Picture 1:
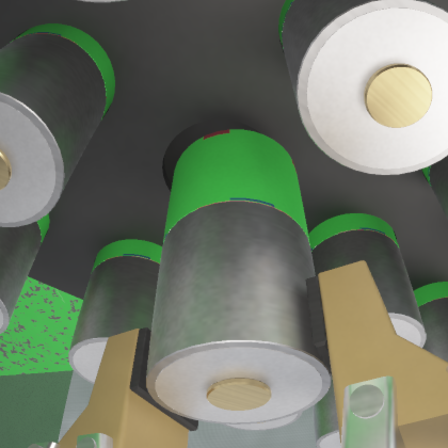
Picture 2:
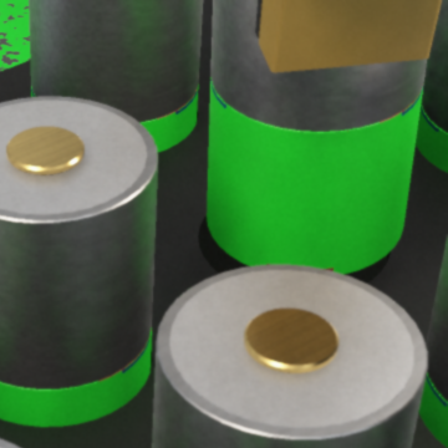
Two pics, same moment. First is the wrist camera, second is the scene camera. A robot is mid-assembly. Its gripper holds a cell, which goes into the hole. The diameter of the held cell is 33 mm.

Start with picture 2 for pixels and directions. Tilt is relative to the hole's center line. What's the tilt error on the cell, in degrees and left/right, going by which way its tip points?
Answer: 2° right
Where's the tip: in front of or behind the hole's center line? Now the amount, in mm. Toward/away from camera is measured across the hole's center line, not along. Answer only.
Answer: in front, 4.5 mm
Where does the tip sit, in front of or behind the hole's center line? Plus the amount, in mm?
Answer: in front, 4.5 mm
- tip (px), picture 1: [235, 181]
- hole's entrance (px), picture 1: [220, 171]
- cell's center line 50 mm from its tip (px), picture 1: [237, 339]
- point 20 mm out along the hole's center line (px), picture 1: [217, 215]
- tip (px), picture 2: [303, 218]
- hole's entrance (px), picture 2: [293, 239]
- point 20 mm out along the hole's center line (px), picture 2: [304, 144]
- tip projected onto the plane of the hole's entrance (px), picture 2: [299, 255]
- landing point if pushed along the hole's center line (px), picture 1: [235, 165]
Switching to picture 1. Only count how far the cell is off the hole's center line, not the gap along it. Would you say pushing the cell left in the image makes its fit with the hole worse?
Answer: No
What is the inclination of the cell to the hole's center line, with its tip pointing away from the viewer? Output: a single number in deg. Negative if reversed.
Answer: -1
